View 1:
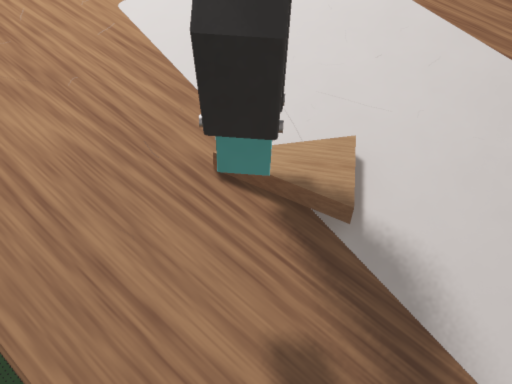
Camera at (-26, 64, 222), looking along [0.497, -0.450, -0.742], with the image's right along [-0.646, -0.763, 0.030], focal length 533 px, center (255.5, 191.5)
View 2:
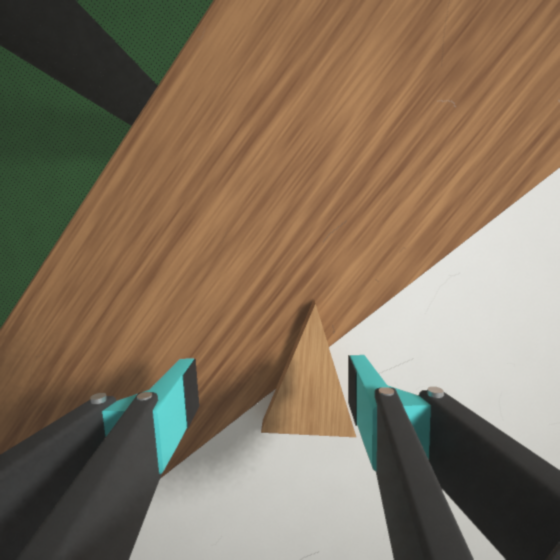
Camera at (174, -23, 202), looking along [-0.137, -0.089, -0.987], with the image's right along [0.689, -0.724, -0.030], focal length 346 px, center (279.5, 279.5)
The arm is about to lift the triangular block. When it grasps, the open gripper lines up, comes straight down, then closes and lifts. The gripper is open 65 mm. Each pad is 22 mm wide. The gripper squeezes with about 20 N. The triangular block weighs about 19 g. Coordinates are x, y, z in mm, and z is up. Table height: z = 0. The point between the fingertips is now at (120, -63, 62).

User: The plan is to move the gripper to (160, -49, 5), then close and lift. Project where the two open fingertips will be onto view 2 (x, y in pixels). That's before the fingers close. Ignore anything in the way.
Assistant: (250, 274) and (363, 271)

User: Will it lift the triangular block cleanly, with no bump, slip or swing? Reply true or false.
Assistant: false
